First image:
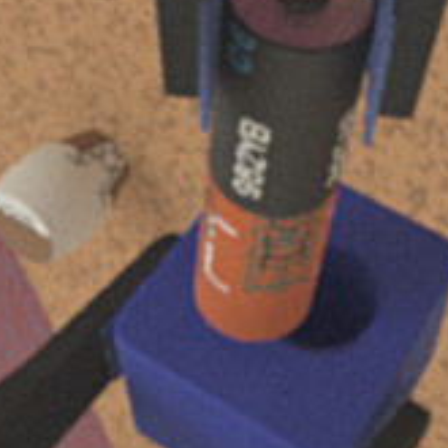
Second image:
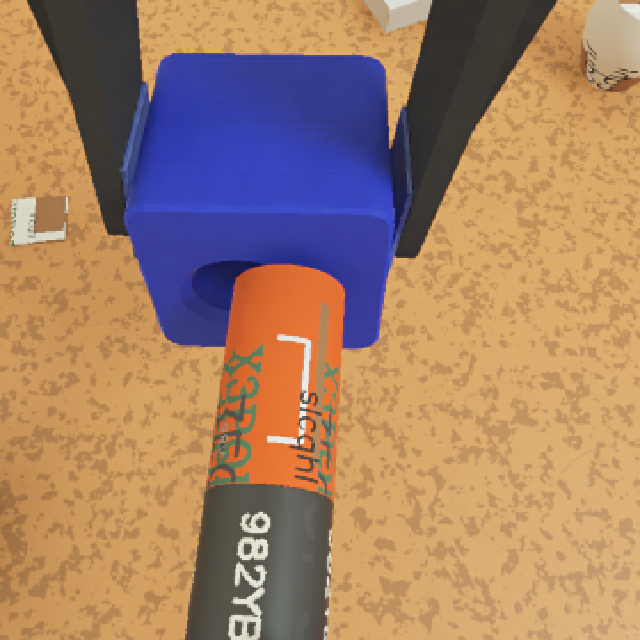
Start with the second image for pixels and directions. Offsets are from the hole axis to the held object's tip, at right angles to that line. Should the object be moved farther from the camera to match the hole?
Yes
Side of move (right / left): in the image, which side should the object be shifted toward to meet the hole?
Left
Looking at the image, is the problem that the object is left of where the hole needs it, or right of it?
It's right of it.
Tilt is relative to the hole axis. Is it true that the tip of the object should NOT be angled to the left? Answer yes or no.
no
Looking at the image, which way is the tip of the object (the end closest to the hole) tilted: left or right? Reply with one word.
right
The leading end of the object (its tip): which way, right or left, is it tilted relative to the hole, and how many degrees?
Right, 2°
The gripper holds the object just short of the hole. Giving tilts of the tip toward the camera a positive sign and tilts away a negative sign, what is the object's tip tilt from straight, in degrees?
+5°
